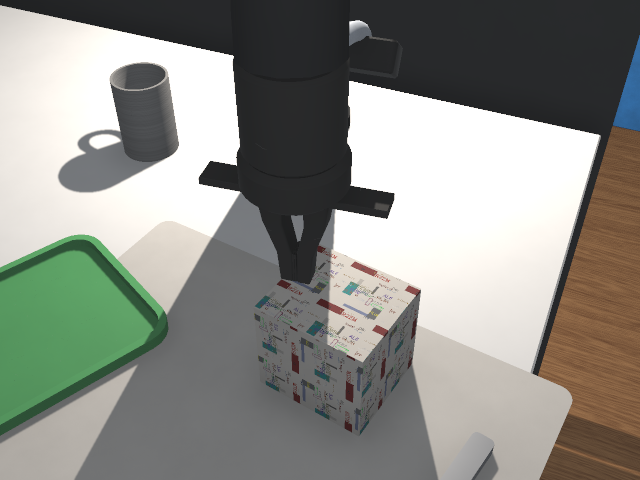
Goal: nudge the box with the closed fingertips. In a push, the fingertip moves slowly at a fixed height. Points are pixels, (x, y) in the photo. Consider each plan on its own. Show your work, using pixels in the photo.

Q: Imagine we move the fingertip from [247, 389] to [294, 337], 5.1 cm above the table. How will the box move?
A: Center of mass: [337, 337]
Looking along the push, its line passes 2.9 cm left of the center of mass.
Pushing on the left turns it clockwise.
Answer: It slides, and turns clockwise by about 15° (seen from above).

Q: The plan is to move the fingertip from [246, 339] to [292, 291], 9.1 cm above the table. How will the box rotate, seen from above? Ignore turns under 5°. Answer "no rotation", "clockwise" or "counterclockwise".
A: Center of mass: [337, 337]
Looking along the push, its line passes 3.9 cm left of the center of mass.
Pushing on the left turns it clockwise.
Answer: clockwise
